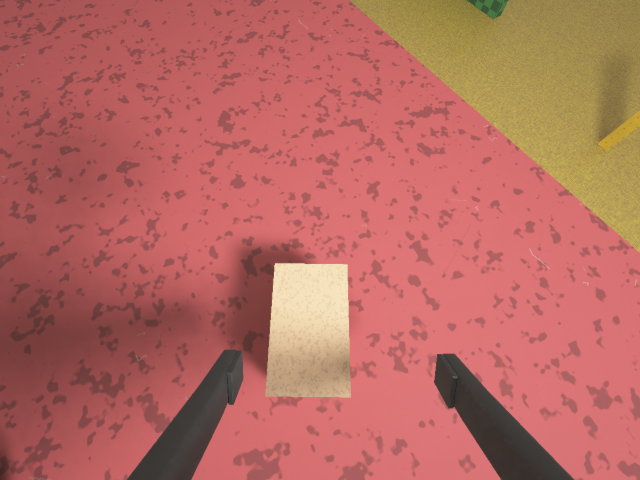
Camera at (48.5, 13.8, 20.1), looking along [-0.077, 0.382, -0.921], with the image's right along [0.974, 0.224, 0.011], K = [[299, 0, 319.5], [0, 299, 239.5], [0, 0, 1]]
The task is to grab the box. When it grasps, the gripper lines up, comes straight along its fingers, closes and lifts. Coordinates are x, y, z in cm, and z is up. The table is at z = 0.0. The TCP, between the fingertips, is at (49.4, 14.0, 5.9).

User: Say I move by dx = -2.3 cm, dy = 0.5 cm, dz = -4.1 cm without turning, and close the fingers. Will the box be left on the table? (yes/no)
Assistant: no

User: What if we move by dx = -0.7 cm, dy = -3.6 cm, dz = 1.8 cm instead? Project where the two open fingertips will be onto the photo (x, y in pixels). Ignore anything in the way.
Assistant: (176, 470) and (424, 473)

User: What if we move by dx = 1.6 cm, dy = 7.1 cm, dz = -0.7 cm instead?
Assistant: (316, 234) and (470, 237)

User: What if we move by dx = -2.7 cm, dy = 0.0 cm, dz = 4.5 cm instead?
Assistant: (127, 342) and (401, 347)
